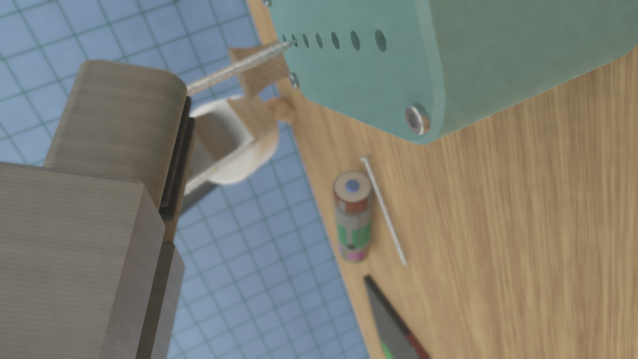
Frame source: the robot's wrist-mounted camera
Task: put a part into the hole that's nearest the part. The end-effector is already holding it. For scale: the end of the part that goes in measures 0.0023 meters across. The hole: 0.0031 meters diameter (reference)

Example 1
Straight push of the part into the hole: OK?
No. Swing the part's back end 4.2 degrees up in the image and 4.6 degrees towards the camera, pivoting on its leading end. Shift the part 3 mm away from the camera. Then push it straight in.
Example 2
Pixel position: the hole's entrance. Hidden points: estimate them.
[294, 40]
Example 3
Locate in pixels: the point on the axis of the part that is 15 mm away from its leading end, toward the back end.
[233, 69]
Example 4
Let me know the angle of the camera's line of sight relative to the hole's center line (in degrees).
75.5
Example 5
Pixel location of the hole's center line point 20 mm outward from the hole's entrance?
[208, 72]
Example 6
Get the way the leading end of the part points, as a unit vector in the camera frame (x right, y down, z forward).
[0.89, -0.44, 0.09]
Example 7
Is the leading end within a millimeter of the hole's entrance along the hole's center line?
yes
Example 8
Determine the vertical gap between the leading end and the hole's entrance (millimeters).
0
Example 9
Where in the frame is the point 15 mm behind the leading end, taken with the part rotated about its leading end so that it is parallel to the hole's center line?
[231, 64]
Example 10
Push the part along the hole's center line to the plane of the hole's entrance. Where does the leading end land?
[298, 40]
